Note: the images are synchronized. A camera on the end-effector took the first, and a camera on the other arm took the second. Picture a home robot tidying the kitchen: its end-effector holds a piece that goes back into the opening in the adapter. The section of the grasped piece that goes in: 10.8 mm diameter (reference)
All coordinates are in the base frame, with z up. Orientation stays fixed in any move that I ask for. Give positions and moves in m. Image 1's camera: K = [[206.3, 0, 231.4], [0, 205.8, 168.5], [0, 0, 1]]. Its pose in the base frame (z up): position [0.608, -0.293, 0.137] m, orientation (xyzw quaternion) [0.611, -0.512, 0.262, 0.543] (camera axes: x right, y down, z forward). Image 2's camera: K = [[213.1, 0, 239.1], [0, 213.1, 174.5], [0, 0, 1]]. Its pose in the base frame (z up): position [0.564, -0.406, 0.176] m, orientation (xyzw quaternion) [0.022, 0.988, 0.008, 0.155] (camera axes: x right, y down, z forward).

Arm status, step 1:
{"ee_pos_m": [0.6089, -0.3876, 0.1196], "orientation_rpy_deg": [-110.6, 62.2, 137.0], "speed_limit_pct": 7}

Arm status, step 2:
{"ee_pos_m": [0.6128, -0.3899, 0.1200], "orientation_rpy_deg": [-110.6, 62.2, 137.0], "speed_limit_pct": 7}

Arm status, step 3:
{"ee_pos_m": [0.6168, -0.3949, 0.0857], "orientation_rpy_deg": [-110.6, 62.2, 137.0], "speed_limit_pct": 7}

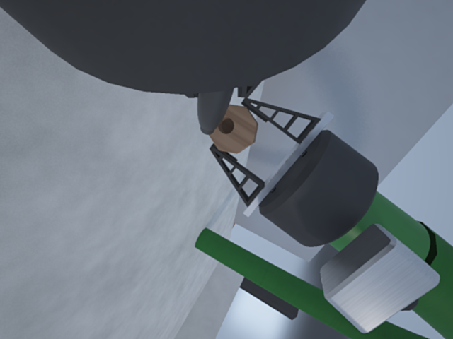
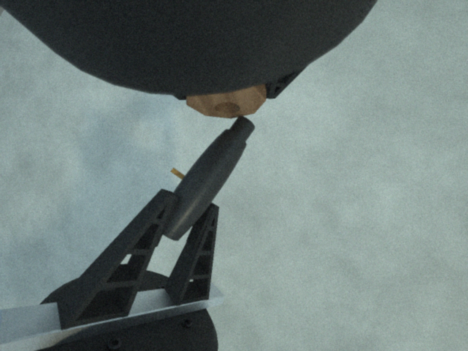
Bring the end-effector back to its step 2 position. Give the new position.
[0.6128, -0.3899, 0.1200]
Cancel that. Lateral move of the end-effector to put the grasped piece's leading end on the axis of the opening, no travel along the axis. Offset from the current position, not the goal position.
[0.0064, -0.0017, 0.0116]
